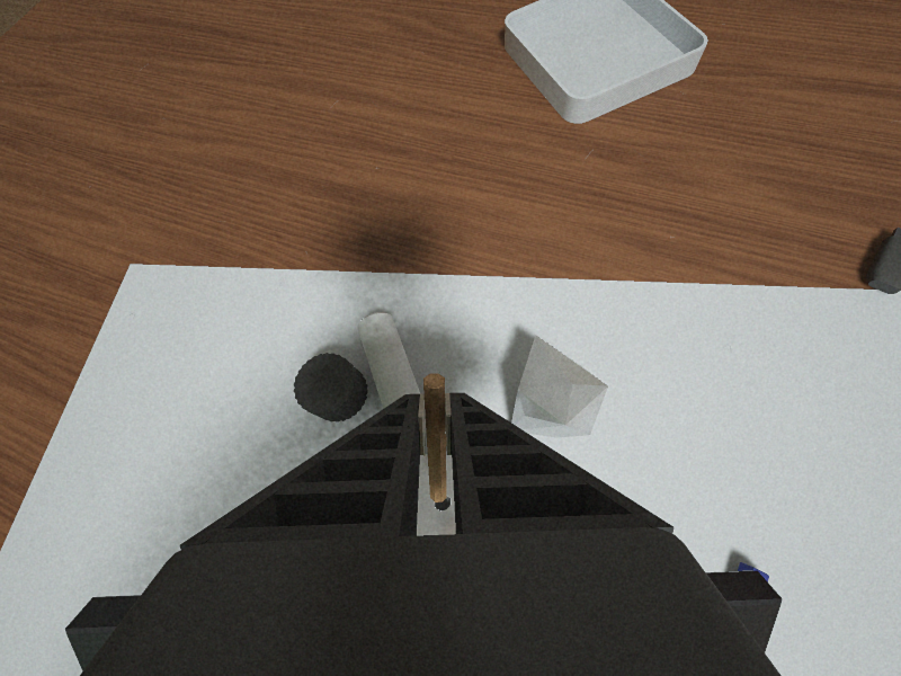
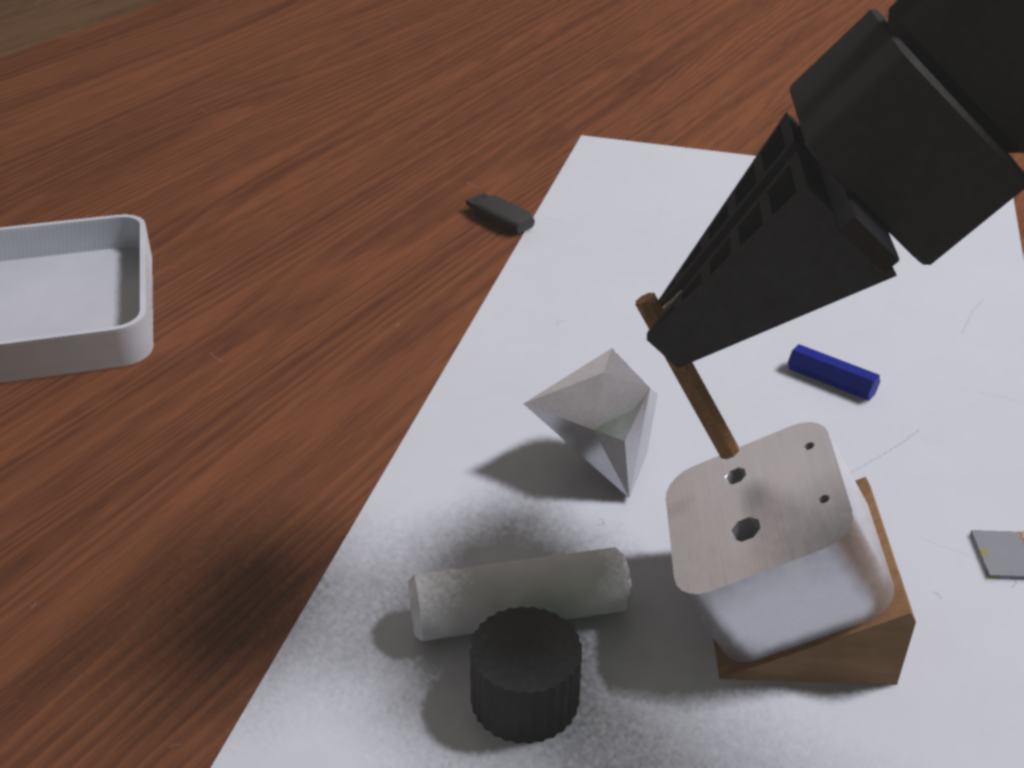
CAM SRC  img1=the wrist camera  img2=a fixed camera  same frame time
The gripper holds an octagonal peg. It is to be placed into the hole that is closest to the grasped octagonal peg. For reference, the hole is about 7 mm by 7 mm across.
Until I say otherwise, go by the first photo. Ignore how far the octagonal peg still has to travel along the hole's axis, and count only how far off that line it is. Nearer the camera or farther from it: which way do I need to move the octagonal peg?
Farther from it.
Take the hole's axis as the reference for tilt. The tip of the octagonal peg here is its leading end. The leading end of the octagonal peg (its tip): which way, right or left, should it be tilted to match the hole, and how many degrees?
Right, 8.9°
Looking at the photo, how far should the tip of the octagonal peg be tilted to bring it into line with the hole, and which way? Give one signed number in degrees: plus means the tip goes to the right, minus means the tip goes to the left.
8.9°
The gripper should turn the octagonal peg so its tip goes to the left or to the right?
So the tip goes to the right.
